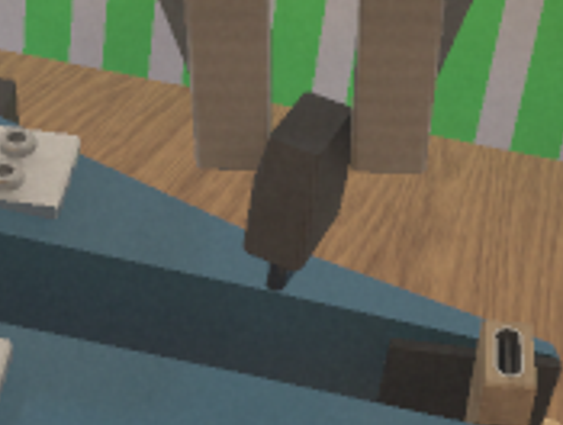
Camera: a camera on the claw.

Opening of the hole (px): [508, 351]
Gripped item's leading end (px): [283, 273]
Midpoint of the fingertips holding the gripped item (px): [311, 154]
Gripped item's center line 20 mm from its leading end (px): [307, 150]
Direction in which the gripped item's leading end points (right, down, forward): [-0.15, 0.68, 0.72]
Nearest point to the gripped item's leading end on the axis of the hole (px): [520, 289]
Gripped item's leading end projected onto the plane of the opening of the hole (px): [283, 336]
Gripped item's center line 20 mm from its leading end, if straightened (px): [285, 148]

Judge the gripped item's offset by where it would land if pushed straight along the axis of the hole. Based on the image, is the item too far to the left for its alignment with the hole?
Yes

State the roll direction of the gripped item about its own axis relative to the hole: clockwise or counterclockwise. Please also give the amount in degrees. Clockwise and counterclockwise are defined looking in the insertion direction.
Clockwise, 18.1 deg

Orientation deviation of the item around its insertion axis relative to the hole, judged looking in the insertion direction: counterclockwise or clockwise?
clockwise

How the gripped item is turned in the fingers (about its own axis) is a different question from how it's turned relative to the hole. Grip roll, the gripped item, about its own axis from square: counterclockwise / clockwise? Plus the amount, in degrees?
Clockwise, 21.6 deg

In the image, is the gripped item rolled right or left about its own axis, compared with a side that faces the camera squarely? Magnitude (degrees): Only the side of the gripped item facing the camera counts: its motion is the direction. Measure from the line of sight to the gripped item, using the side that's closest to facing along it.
Left, 16.1 deg

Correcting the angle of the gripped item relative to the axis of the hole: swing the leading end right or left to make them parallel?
Right

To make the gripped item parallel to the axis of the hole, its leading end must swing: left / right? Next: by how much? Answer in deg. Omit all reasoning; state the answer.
Right, 7.4 deg
